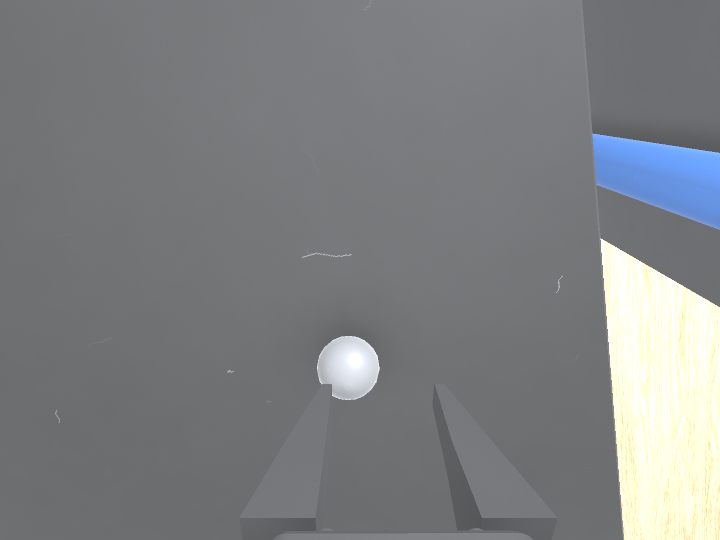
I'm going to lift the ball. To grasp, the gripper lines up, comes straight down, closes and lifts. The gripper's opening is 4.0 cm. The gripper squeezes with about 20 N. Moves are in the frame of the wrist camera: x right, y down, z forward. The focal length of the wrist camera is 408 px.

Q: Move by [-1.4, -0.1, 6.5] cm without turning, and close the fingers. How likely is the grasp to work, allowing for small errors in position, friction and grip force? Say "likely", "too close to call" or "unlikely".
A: unlikely

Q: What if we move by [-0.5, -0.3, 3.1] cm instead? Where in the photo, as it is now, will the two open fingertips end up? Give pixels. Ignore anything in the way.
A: [326, 367] and [411, 367]

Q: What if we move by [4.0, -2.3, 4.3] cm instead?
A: [417, 321] and [497, 321]

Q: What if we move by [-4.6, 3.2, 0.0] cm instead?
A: [215, 474] and [316, 474]

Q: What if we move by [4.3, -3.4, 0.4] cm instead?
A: [438, 307] and [536, 307]
